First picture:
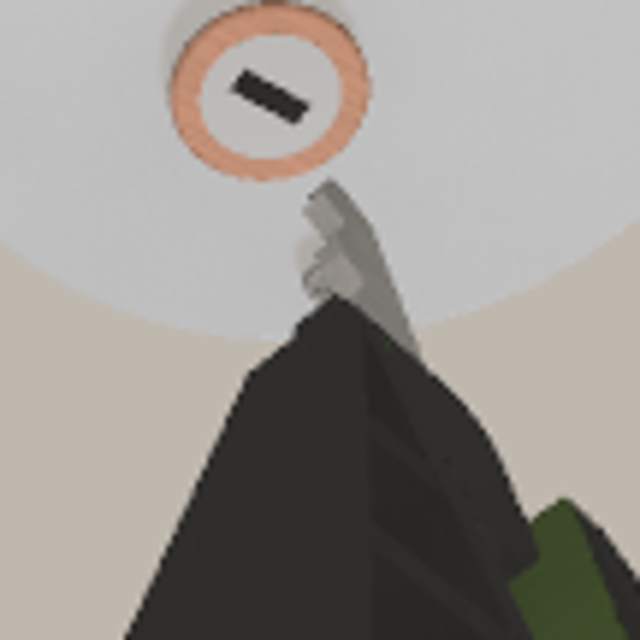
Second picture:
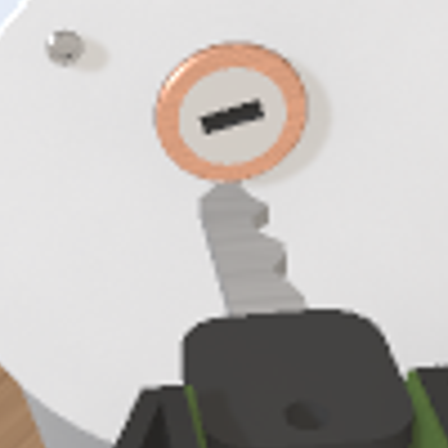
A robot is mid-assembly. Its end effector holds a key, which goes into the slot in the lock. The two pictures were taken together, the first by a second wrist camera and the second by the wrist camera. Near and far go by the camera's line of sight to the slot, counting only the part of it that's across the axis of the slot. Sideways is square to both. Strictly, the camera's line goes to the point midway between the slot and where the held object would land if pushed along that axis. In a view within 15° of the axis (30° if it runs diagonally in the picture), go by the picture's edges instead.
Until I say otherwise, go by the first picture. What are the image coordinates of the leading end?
[328, 193]

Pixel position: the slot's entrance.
[270, 97]

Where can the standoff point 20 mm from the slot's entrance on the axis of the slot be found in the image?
[300, 205]

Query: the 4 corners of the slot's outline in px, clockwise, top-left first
[244, 68], [311, 104], [295, 125], [228, 90]

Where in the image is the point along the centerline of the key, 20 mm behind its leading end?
[372, 319]

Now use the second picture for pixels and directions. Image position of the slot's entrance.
[232, 117]

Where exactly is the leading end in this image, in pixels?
[228, 191]

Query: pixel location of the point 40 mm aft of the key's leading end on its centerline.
[303, 422]

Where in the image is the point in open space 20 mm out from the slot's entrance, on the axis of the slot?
[261, 197]

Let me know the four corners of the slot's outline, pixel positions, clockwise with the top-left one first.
[199, 116], [259, 98], [264, 117], [204, 134]

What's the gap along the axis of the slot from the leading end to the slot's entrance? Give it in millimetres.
15.9 mm

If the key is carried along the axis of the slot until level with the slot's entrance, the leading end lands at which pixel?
[207, 127]

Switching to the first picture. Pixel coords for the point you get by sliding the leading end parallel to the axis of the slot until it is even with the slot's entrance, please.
[301, 108]

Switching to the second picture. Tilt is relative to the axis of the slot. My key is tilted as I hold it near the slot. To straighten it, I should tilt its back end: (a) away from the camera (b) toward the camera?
b

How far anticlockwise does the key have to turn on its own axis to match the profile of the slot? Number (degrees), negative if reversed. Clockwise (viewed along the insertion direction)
14

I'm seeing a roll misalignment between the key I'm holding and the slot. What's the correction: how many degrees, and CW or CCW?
14° CCW
